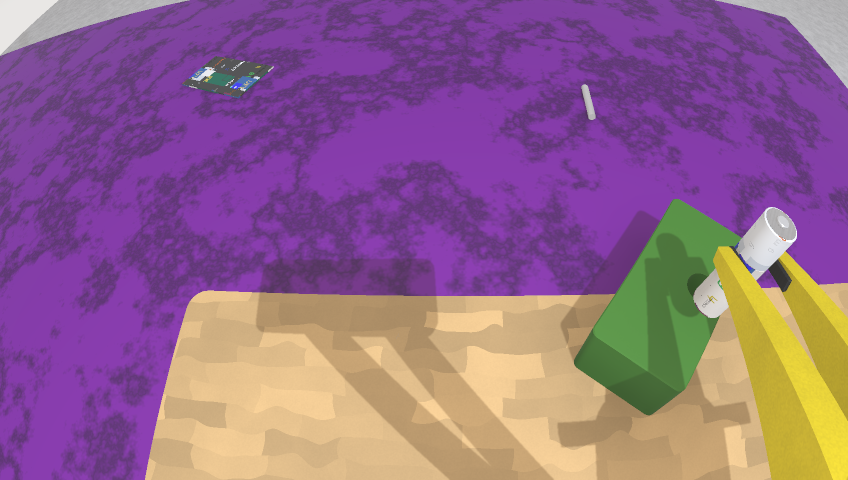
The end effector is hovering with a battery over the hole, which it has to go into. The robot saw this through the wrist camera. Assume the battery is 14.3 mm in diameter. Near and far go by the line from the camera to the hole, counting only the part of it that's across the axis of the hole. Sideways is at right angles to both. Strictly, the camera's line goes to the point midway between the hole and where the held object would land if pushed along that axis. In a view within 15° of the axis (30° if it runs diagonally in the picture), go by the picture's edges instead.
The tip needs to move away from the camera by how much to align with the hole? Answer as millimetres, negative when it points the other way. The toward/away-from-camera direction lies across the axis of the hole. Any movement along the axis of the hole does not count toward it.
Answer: 16
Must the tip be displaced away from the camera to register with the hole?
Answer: Yes
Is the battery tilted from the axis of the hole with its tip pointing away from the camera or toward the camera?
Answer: Toward
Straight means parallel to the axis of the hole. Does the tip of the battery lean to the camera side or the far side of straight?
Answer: It leans to the camera side, by 5°.
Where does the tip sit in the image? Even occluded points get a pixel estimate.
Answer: x=707, y=302
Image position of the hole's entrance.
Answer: x=701, y=287
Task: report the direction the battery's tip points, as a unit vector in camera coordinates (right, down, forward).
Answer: [-0.06, 0.59, 0.80]
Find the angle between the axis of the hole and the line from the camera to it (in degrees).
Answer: 41 degrees
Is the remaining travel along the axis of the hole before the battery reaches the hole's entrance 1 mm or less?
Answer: No
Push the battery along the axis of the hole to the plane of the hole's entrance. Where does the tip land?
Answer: x=693, y=318
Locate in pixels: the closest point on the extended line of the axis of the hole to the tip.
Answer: x=715, y=270
